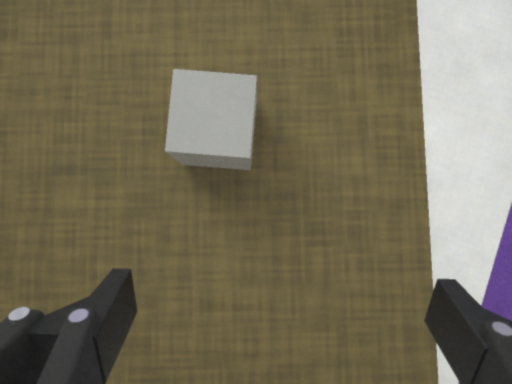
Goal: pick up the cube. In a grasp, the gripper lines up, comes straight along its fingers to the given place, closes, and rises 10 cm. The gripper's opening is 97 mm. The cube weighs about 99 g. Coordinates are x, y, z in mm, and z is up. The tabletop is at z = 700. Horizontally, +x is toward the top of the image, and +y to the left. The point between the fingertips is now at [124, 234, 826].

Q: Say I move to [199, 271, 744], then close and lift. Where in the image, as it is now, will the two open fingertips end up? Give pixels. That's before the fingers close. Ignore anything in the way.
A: [122, 131] and [290, 136]

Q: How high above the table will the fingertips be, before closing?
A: 44 mm

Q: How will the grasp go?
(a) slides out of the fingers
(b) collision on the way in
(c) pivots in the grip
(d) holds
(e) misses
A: d

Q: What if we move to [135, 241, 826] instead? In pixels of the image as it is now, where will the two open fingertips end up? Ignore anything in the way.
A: [114, 258] and [407, 267]

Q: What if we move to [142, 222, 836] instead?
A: [164, 238] and [483, 248]

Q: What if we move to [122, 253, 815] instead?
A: [91, 293] and [361, 301]

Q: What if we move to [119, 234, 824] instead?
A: [135, 307] and [428, 316]

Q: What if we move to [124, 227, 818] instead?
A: [163, 286] and [439, 295]

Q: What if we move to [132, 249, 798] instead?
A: [121, 258] and [358, 265]
